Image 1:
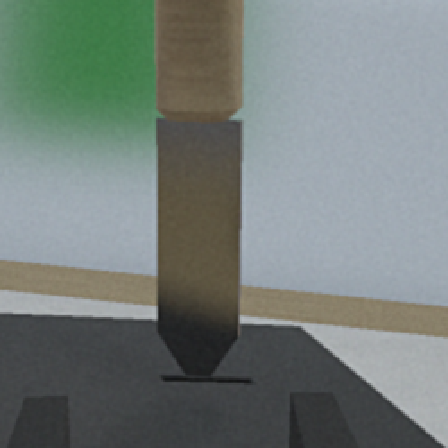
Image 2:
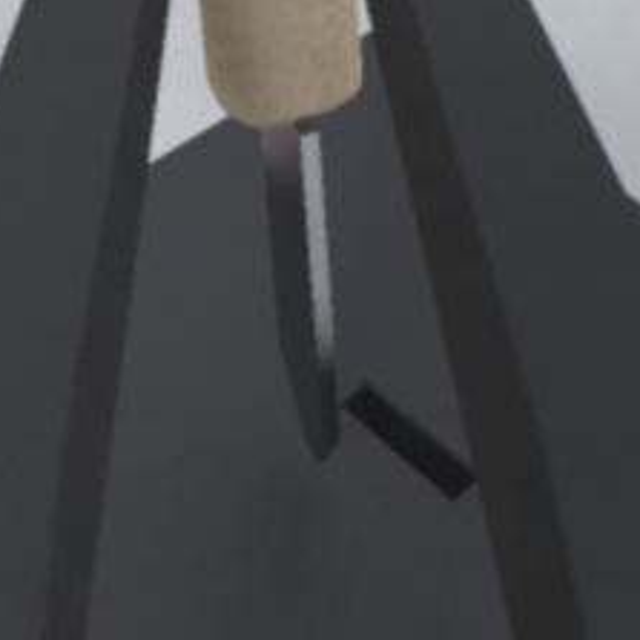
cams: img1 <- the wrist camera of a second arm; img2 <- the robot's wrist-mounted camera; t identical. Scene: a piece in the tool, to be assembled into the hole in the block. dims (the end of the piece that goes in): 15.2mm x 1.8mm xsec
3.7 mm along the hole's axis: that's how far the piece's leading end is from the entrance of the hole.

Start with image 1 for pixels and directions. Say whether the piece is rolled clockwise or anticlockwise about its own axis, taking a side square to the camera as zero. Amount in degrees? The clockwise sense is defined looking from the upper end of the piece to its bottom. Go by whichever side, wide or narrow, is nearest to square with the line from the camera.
14° clockwise

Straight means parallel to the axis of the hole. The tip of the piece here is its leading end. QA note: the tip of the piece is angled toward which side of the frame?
Right

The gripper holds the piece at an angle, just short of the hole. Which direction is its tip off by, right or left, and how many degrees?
Right, 5 degrees

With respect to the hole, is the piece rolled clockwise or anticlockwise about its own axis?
clockwise

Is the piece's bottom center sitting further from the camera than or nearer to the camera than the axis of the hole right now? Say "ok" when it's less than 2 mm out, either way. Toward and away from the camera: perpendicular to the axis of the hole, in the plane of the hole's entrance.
nearer

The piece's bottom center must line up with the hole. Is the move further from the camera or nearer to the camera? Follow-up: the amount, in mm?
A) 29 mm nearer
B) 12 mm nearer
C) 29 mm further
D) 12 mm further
D

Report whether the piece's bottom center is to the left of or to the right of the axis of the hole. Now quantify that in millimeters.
2 mm left

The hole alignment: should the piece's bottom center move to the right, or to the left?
right
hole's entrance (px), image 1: (207, 379)
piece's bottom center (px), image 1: (198, 375)
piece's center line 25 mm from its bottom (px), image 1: (198, 242)
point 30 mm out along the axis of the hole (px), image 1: (222, 226)
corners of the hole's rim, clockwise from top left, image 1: (161, 374), (249, 377), (254, 383), (165, 380)
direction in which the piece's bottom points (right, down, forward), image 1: [-0.01, 0.97, 0.25]
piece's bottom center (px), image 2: (313, 445)
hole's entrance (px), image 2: (407, 437)
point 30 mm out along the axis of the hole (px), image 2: (421, 232)
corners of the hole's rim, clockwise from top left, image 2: (339, 401), (365, 381), (478, 475), (453, 498)
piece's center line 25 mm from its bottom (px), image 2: (298, 265)
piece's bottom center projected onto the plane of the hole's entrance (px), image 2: (312, 470)
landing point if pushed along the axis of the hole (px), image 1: (196, 394)

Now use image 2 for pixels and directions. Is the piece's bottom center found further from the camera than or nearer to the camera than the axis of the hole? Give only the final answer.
nearer
